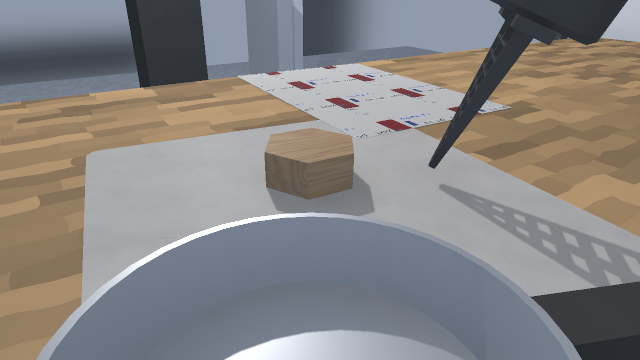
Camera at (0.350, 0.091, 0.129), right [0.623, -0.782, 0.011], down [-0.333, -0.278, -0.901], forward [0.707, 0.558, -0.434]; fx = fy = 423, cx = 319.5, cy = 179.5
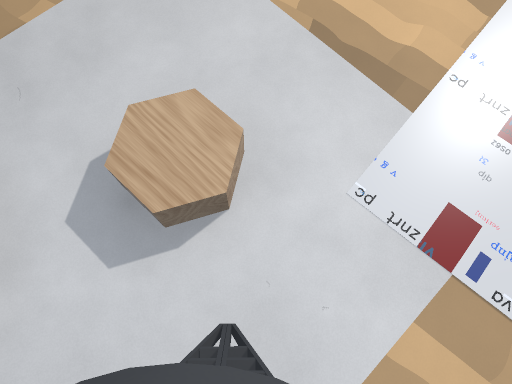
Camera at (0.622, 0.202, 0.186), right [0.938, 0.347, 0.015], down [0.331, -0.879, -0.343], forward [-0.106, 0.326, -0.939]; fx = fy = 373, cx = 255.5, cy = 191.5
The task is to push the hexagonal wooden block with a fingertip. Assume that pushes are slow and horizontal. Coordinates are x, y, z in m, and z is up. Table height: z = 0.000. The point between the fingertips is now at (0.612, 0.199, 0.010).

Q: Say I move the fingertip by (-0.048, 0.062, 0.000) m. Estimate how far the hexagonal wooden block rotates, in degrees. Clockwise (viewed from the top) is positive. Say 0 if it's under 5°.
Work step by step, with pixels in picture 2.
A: The push goes from (227, 328) to (185, 173).
In picture 2, it goes mostly up.
The center of mass is at (180, 158).
The push's line passes through the center of mass.
Pushing up, through the center of mass, slides it with almost no turn.
Answer: 0
